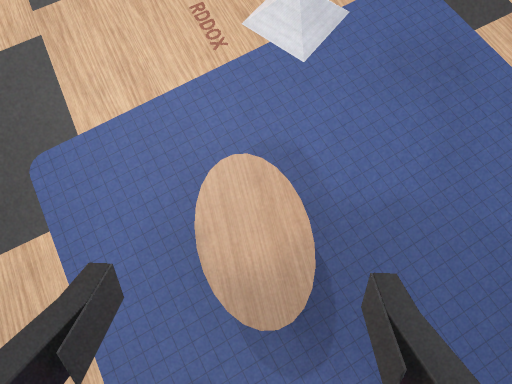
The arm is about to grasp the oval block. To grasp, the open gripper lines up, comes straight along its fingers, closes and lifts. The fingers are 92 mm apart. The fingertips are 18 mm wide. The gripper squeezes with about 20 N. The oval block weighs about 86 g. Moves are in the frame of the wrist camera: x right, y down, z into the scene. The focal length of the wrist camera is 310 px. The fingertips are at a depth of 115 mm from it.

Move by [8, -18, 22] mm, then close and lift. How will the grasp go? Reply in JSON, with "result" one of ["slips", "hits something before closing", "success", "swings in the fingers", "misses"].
{"result": "misses"}
